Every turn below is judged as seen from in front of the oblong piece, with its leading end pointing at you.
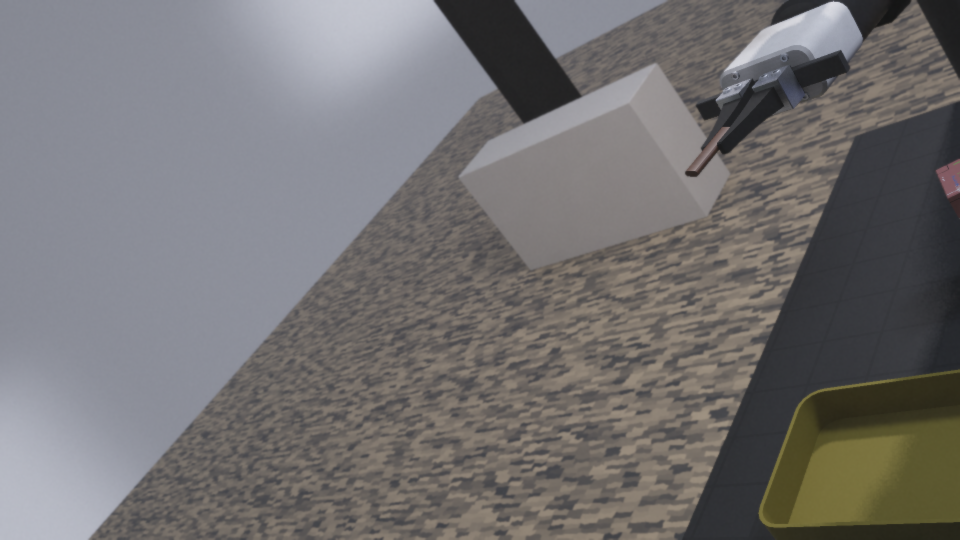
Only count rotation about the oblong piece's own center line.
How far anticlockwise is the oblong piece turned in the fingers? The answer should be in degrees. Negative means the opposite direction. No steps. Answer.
-16.7

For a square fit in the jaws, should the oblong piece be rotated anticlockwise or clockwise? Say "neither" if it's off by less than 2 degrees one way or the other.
Anticlockwise
